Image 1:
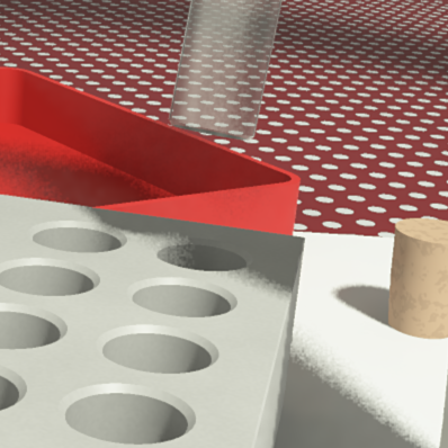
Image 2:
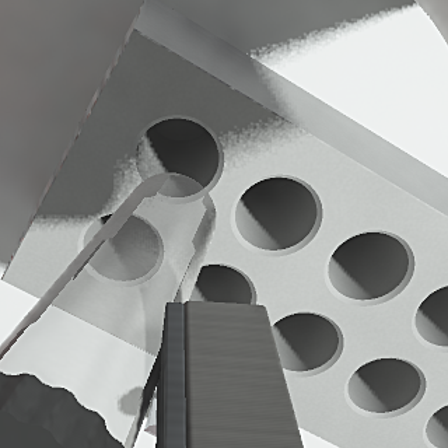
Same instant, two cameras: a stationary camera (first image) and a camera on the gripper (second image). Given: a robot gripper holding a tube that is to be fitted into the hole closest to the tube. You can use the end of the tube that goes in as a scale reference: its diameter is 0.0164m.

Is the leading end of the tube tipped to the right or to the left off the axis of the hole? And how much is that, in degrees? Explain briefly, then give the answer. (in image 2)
Leading end at (171, 216)
50 mm back along its center line: (98, 339)
If it were straight, that would be at (155, 399)
The difference has a component of 60.5 px to the left
At about 8.44 px/mm, that's 60.5 / 8.44 = 7.2 mm
Its rear end leans asin(7.2 / 50) = 8° that way, so its leading end points to the right
Answer: 8° right

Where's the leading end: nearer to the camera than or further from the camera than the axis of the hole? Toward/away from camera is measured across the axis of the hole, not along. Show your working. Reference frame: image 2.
Image 2: leading end at (171, 216), hole at (176, 161)
Image 1: leading end at (210, 132), hole at (202, 254)
Let g be the gap along the axis, d the offset away from image 2's camera, and s the offset to the right in image 2
s ≈ -0.1 mm
In image 2 it looks 9.8 mm out along the axis: 0.37 g + 0.93 d = 9.8
In image 1 it looks 22.8 mm out along the axis: 0.95 g - 0.11 d - 0.3 s = 22.8
Solving: g = 24.1 mm, d = 1.0 mm
Answer: further

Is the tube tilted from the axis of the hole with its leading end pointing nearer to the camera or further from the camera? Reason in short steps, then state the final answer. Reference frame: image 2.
Leading end at (171, 216)
50 mm back along its center line: (98, 339)
If it were straight, that would be at (155, 399)
The difference has a component of 48.5 px nearer to the camera
At about 6.63 px/mm, that's 48.5 / 6.63 = 7.3 mm
Its rear end leans asin(7.3 / 50) = 8° that way, so its leading end points further from the camera
Answer: further
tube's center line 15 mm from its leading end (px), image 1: (226, 53)
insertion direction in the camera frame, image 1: [-0.09, 0.94, 0.33]
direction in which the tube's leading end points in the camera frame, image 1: [-0.19, 0.97, 0.15]
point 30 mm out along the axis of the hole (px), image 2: (171, 226)
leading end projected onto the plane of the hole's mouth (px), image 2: (176, 165)
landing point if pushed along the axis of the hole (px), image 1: (197, 254)
